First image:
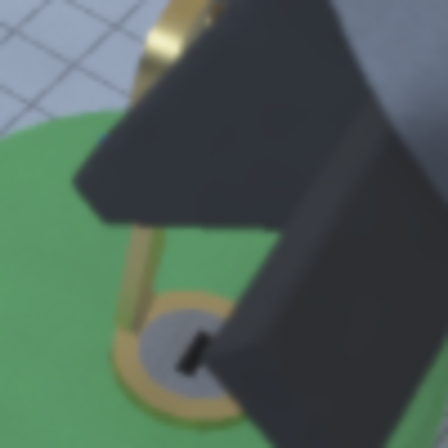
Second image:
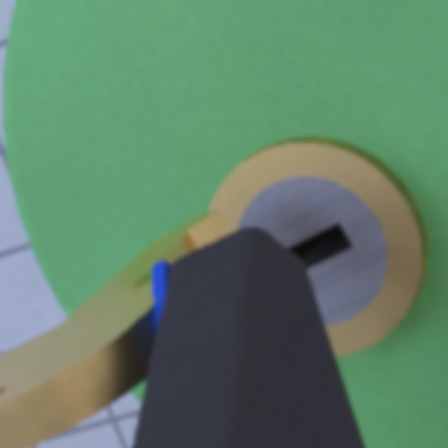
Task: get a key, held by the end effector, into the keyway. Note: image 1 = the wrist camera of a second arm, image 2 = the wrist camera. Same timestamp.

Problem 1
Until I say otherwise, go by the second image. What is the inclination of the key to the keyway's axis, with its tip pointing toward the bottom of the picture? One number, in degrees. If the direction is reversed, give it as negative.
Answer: 1.3

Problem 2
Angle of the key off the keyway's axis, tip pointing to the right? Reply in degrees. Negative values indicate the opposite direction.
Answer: -1.8

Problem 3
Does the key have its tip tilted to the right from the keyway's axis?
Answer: no

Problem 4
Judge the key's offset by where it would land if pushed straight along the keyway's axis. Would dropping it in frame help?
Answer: Yes

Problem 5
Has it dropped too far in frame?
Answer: No

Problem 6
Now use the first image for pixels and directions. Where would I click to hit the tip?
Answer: (131, 327)

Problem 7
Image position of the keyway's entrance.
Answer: (195, 353)

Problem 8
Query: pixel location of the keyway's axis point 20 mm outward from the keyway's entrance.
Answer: (224, 228)

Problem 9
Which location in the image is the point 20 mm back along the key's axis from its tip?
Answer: (159, 194)

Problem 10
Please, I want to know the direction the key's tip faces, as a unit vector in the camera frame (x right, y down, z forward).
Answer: [-0.10, 0.72, 0.68]

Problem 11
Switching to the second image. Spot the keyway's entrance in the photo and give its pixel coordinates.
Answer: (310, 252)

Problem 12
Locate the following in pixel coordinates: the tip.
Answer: (202, 228)

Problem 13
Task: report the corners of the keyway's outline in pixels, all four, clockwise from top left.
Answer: (267, 257), (339, 221), (354, 246), (282, 282)

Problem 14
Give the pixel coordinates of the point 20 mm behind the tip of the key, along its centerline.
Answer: (120, 304)

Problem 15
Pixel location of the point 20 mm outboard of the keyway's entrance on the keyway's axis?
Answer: (234, 334)

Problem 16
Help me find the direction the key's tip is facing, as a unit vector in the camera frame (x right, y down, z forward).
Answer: [0.35, -0.31, 0.88]

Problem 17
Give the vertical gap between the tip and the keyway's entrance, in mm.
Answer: 5.2

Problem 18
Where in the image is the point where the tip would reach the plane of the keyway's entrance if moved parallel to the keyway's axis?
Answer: (223, 210)

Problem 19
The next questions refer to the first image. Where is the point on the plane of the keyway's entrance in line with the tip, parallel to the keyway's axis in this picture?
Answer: (125, 359)

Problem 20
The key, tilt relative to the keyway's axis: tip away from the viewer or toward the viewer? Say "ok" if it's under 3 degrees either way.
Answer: ok
